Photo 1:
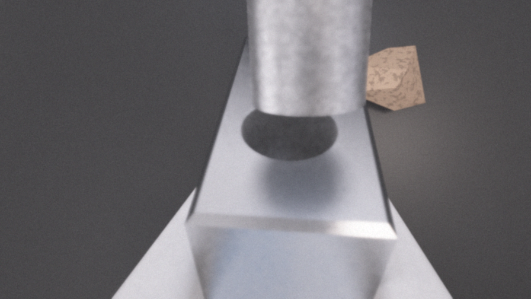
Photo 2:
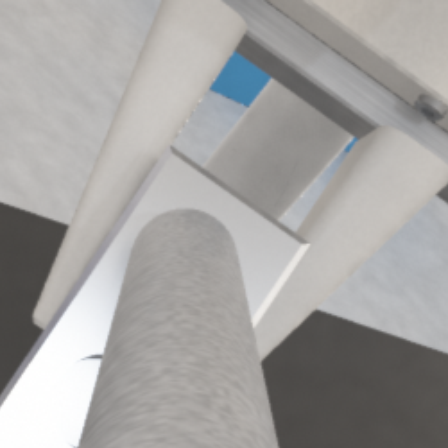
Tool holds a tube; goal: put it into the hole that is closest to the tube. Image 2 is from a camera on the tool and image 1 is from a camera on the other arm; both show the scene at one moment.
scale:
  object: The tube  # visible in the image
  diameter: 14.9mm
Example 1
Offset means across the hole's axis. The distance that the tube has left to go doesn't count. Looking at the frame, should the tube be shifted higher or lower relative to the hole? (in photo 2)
Lower

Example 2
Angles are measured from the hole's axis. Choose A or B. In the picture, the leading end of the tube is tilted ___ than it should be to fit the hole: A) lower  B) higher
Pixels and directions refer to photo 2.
B

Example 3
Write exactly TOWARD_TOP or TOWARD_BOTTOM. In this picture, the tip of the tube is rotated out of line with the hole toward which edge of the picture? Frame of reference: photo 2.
TOWARD_TOP

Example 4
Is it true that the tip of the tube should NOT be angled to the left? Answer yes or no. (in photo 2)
no
